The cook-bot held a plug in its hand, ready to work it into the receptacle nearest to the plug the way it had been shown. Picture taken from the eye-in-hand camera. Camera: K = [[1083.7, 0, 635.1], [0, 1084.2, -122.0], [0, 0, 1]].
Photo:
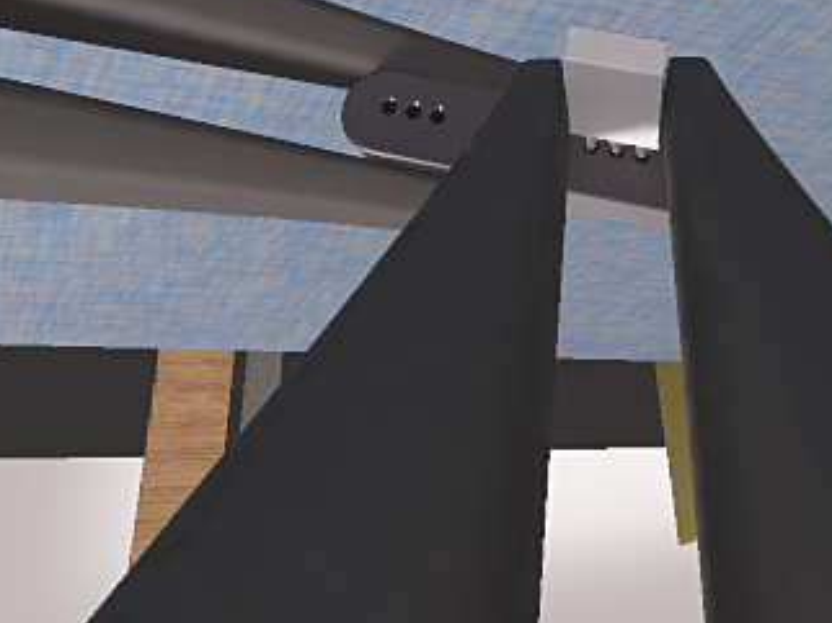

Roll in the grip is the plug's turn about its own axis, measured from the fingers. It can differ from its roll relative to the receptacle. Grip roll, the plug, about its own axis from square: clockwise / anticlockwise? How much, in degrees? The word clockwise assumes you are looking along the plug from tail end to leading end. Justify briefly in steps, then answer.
Across its leading end, its midline runs from [587, 143] to [646, 154]
Square in the fingers, that would run from [586, 149] to [646, 148]
So it's rolled about 12° clockwise
Answer: clockwise, 12°

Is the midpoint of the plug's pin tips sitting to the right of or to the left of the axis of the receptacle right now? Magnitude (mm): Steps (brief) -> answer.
Leading end at [616, 148], receptacle at [617, 150]
Gap along the axis ≈ 1.2 mm
Pushed straight in, it lands at [616, 150]
Its miss has a component of 0.5 px to the left
Scale that way ≈ 7.29 px/mm
Offset = 0.5 / 7.29 = 0.1 mm
Answer: left, 0.1 mm

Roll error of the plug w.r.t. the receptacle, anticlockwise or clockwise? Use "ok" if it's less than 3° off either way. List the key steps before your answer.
Across its leading end, its midline runs from [587, 143] to [646, 154]
Matched to the receptacle, that would run from [587, 143] to [646, 154]
So it's rolled about 0°
Answer: ok

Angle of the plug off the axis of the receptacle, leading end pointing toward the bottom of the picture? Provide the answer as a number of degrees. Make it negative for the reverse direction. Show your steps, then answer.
Leading end at [616, 148]
30 mm back along its center line: [616, 52]
If it were straight, that would be at [616, 92]
The difference has a component of 41.2 px toward the top of the picture
At about 8.71 px/mm, that's 41.2 / 8.71 = 4.7 mm
Its tail end leans asin(4.7 / 30) = 9° that way, so its leading end points toward the bottom of the picture
Answer: 9
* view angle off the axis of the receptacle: 12°
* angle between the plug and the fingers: 46°
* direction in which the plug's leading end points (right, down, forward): [-0.01, 0.57, 0.82]
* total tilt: 9°
